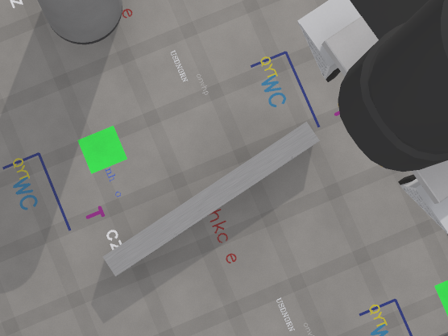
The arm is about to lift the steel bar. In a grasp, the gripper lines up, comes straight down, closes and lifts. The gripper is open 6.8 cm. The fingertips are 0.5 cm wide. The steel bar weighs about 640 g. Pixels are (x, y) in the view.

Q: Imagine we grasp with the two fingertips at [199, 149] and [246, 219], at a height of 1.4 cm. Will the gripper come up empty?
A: No.
